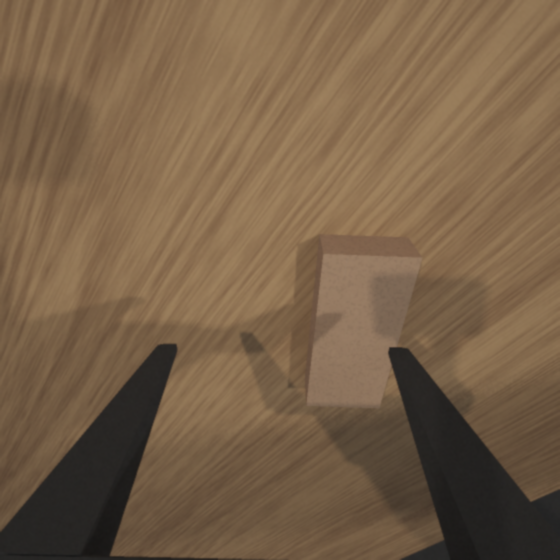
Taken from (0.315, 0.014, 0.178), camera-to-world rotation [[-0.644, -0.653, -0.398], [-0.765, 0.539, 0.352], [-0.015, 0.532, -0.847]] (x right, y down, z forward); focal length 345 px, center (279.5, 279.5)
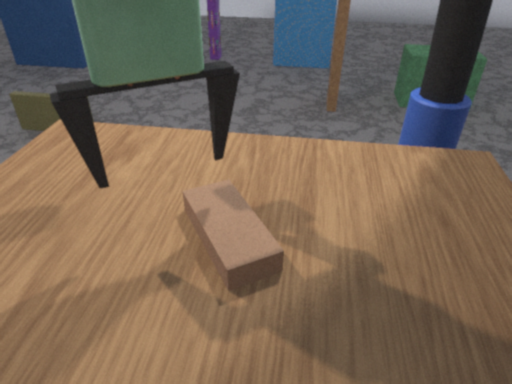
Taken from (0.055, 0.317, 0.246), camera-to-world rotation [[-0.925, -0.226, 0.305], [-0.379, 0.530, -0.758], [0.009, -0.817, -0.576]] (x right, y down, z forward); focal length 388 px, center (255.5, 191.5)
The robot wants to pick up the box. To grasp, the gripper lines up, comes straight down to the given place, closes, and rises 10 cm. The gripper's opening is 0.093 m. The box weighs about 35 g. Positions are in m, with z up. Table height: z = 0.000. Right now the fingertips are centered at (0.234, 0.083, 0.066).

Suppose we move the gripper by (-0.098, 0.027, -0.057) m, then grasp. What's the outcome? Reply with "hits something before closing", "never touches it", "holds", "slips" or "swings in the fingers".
holds
